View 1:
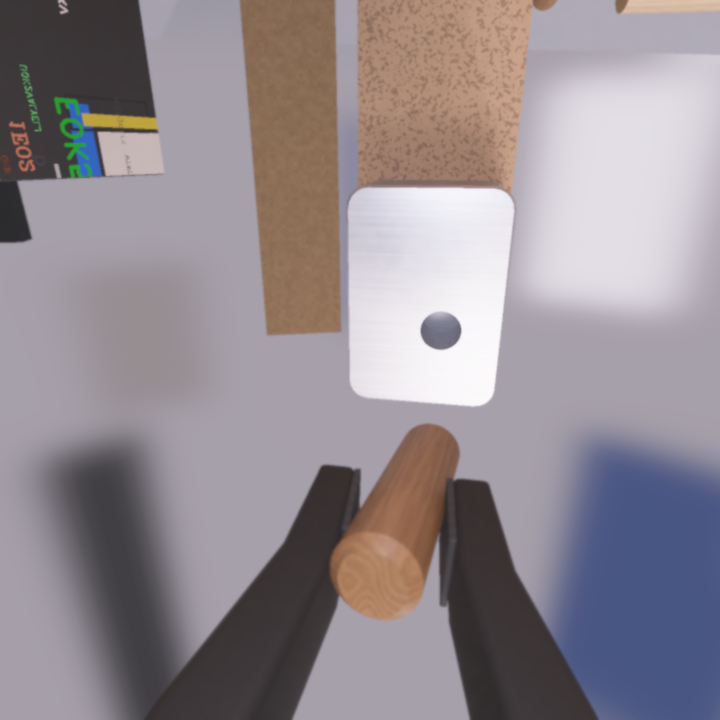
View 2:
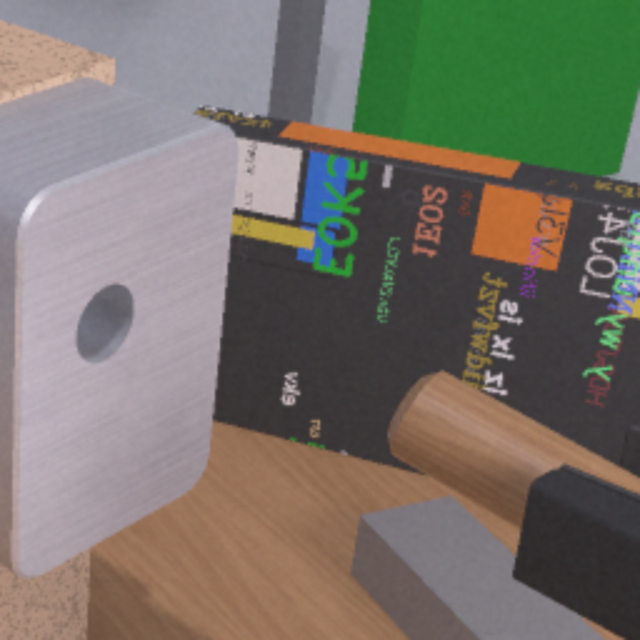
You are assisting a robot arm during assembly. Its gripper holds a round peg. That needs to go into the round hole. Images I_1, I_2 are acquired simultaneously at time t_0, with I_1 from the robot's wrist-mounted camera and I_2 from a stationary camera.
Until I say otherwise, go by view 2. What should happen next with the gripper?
Swing the round peg's back end 4.8° up in the image and 12.4° toward the camera, pivoting on its leading end. Move the round peg 8.0 mm down in the image and 4.8 mm away from the camera. Then slide it straight in.

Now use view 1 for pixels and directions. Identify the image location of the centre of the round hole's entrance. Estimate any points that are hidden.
(440, 331)

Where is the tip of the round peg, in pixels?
(431, 448)

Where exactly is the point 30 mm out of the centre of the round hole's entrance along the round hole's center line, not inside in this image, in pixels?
(438, 365)

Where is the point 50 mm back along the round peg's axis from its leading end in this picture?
(376, 574)

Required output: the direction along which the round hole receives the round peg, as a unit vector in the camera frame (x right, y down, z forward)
[0.16, -0.38, 0.91]

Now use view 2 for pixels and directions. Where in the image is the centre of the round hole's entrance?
(105, 323)

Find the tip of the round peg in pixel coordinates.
(408, 407)

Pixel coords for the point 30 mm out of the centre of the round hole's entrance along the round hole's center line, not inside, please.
(242, 389)

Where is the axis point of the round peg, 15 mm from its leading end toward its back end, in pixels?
(500, 459)

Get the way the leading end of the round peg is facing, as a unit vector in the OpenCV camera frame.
[-0.76, -0.51, 0.41]

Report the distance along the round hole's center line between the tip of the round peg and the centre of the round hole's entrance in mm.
59.2 mm

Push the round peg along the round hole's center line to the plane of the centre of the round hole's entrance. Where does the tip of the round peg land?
(110, 273)

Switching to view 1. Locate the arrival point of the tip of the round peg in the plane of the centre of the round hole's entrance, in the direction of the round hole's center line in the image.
(437, 356)
